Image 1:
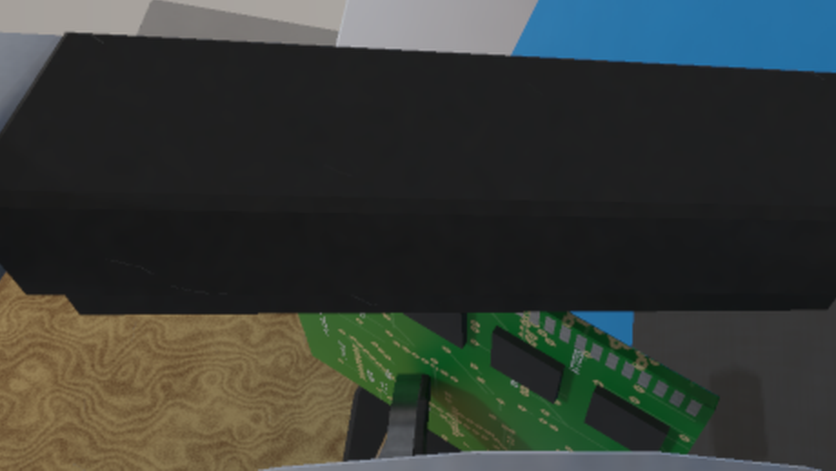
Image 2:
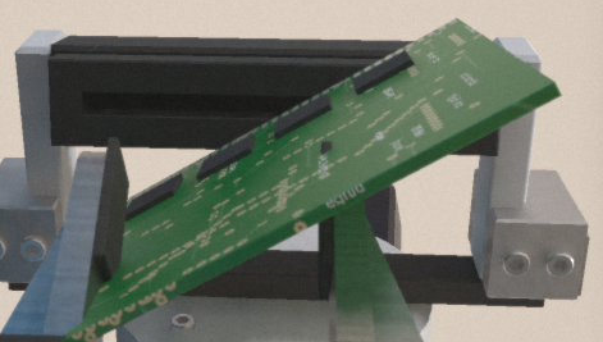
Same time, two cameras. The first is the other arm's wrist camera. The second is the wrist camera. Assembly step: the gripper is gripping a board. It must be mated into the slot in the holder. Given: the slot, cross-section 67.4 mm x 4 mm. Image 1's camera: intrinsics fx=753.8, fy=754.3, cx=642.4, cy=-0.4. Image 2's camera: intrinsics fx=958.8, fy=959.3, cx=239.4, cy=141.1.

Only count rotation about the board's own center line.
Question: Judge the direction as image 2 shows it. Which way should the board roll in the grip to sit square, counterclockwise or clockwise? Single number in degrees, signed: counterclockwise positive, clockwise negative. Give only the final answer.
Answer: -30

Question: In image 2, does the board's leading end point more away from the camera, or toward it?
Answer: away
